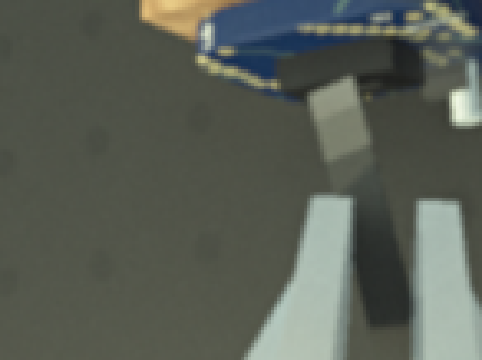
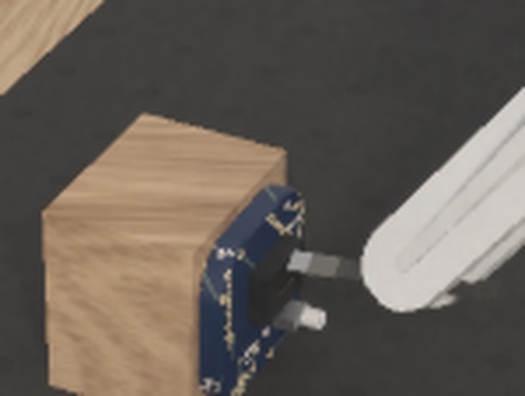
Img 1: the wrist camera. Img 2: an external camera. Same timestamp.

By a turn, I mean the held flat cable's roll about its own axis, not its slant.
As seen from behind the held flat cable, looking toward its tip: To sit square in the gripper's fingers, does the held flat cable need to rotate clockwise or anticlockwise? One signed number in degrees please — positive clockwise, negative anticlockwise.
27
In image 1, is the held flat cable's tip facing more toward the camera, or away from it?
Away
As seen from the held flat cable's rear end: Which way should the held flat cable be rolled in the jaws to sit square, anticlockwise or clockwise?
Clockwise
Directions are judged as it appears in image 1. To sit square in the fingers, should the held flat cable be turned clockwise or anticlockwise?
Clockwise
